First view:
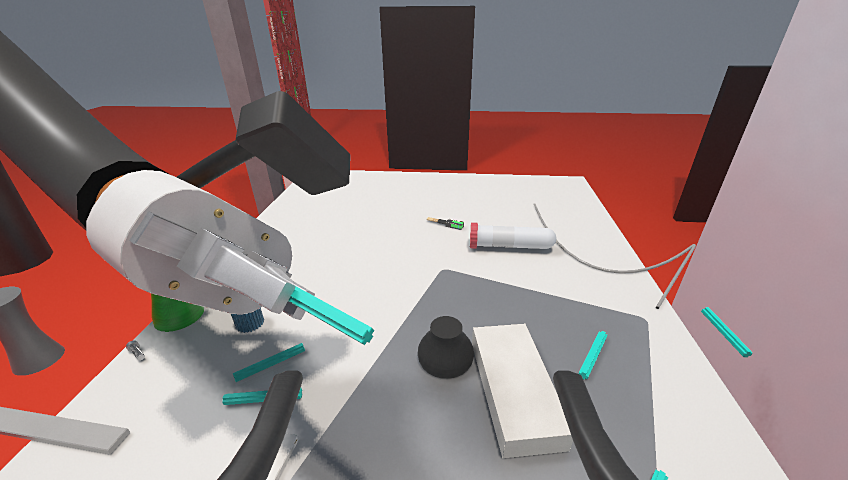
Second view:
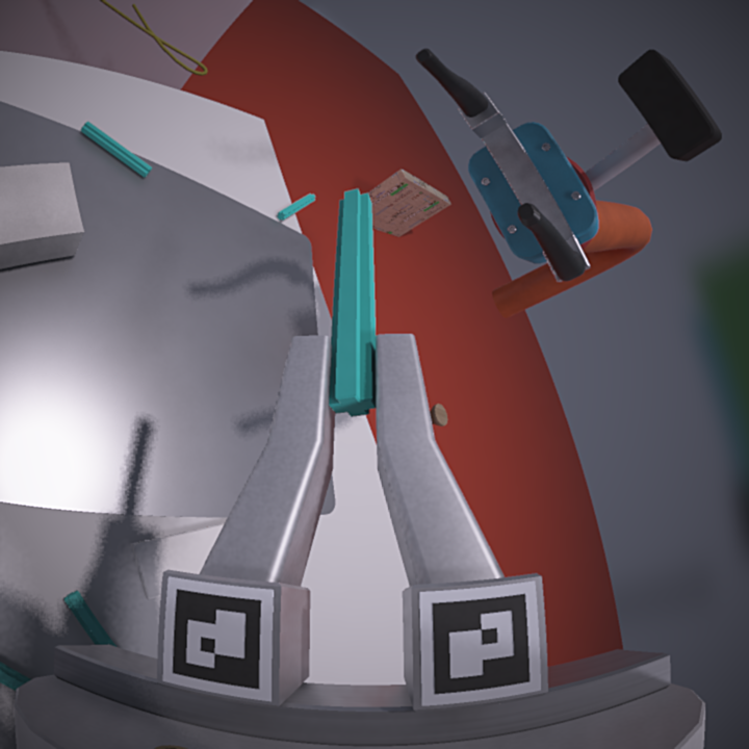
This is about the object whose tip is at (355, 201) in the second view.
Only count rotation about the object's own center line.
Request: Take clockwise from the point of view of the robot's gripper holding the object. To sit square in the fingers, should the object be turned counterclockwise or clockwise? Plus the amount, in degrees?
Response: Clockwise, 15°
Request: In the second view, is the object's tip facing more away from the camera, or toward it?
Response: Away
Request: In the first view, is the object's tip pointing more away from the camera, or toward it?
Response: Toward
